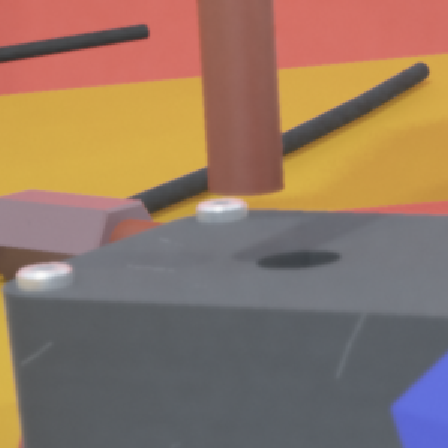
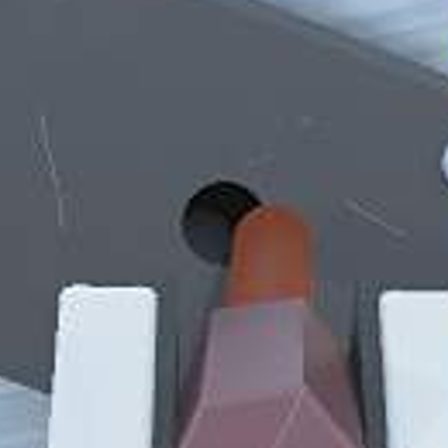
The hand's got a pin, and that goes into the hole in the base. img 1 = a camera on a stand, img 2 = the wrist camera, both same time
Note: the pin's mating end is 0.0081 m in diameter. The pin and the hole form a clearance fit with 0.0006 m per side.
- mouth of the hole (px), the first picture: (298, 259)
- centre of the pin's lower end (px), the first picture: (246, 189)
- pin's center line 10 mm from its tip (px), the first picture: (241, 95)
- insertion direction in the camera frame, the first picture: [0.06, 0.95, 0.32]
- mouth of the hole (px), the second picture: (224, 224)
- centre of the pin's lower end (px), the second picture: (272, 242)
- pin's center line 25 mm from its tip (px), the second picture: (270, 301)
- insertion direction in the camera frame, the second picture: [0.02, -0.42, 0.91]
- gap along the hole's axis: 7.8 mm
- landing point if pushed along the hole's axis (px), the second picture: (269, 227)
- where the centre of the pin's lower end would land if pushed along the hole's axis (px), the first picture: (253, 261)
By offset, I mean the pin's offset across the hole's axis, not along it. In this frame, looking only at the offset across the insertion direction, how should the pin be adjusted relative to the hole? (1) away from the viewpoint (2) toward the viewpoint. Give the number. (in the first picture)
2
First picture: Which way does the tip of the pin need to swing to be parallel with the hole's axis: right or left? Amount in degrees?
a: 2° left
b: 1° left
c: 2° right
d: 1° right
c
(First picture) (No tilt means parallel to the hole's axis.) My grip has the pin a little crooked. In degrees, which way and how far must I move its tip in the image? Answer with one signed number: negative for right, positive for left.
-2°
